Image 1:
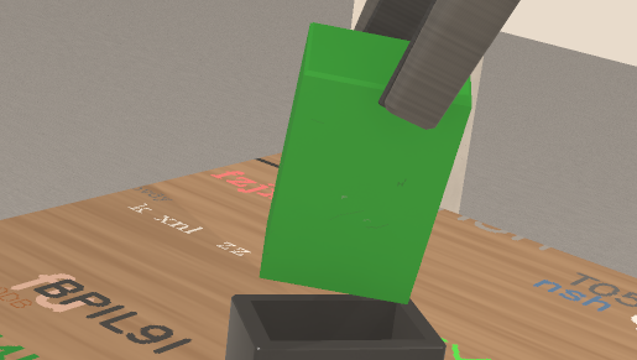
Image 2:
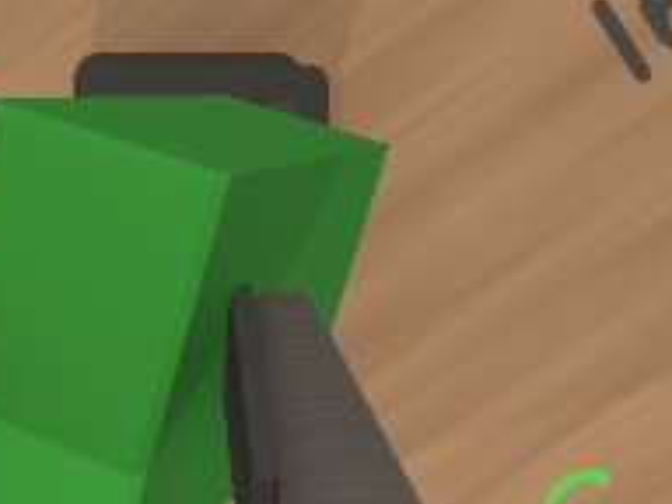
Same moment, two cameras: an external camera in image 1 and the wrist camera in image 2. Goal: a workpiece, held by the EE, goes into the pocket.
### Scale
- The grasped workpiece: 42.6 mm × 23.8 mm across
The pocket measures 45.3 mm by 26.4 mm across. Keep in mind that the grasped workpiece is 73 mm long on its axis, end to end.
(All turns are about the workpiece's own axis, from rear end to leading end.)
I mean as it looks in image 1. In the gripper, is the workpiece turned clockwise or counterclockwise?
Clockwise

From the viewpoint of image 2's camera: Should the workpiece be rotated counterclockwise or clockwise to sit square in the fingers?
Counterclockwise

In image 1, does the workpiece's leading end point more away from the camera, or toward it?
Away

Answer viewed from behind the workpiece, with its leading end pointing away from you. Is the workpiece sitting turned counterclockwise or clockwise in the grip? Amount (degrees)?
16° clockwise

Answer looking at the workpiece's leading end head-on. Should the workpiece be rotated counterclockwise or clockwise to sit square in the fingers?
Clockwise
